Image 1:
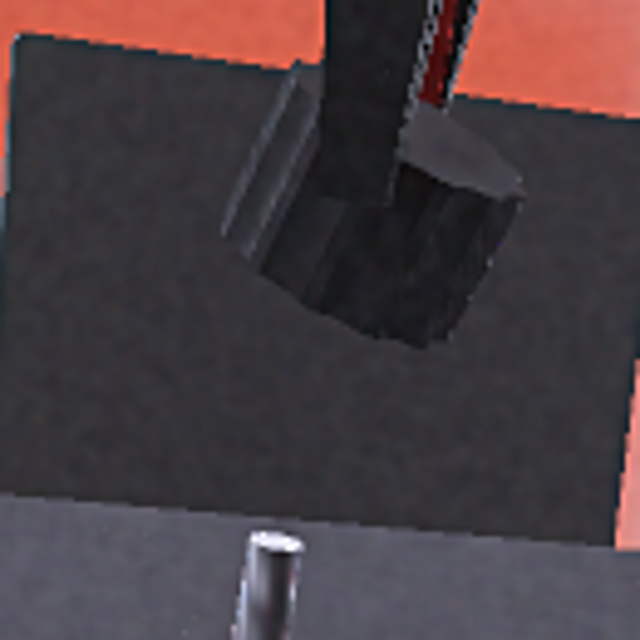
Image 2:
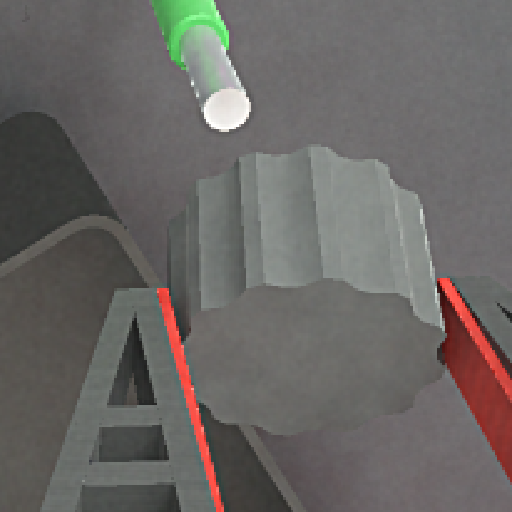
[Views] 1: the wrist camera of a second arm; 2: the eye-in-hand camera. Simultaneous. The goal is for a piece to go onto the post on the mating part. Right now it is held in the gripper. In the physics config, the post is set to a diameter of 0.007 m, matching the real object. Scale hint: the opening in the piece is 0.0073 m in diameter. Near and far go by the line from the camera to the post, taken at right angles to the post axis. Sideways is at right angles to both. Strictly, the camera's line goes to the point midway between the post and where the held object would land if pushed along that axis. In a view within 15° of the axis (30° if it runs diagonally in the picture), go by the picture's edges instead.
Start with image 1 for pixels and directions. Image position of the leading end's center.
(336, 276)
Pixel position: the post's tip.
(276, 541)
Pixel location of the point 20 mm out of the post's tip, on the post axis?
(302, 389)
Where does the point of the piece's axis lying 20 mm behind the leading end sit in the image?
(409, 131)
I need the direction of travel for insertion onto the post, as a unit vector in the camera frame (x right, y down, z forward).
[-0.19, 0.91, 0.38]
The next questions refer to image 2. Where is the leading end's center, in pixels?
(292, 233)
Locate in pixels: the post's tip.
(226, 109)
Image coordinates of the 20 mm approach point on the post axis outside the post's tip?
(253, 172)
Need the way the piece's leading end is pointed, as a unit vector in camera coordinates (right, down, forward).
[0.11, -0.75, 0.65]
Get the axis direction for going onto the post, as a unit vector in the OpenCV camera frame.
[0.00, -0.53, 0.85]
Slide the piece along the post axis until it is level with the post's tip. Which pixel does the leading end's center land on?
(241, 118)
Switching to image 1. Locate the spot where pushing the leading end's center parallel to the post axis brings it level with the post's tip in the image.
(291, 539)
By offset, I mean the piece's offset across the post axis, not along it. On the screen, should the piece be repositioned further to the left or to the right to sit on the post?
It should be repositioned further to the left.
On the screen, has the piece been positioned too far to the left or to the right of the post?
It has been positioned too far to the right.
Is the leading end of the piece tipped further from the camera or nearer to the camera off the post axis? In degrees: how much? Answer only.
Further, 9°
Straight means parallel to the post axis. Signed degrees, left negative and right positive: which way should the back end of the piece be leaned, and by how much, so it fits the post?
-16°
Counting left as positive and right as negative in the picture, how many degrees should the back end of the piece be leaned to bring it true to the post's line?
16°
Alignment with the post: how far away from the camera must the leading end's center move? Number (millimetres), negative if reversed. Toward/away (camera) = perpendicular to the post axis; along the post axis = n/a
-2.1
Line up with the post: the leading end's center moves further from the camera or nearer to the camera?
Nearer
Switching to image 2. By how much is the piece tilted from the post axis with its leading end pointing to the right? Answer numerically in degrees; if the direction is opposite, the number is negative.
13
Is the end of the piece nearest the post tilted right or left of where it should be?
right
